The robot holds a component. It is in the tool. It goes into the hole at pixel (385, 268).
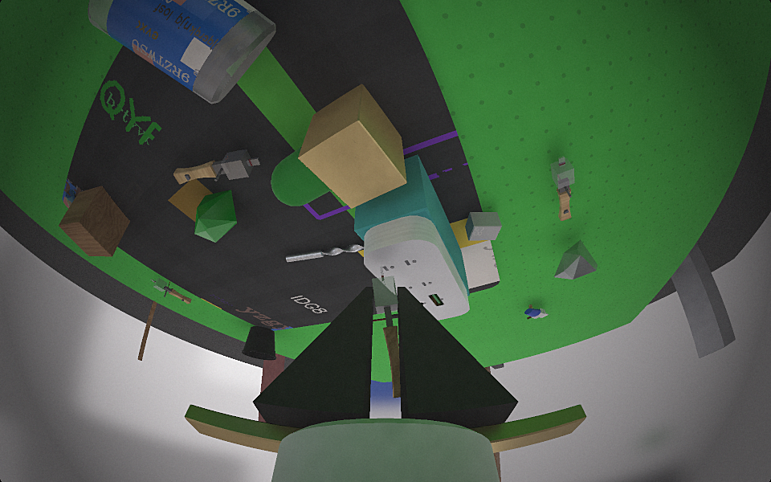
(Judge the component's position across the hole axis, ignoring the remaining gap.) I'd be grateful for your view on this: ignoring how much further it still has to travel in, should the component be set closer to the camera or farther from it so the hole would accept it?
farther
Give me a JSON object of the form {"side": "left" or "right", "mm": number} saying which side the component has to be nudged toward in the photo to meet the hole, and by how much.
{"side": "right", "mm": 2}
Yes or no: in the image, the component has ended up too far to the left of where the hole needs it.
Yes
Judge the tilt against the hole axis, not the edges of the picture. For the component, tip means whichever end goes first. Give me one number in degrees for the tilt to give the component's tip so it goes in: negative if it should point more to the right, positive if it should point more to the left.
-6°
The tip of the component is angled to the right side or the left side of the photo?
It is angled to the left side.
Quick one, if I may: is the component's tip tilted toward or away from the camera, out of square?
Toward
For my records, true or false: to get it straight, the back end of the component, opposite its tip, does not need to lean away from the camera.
True
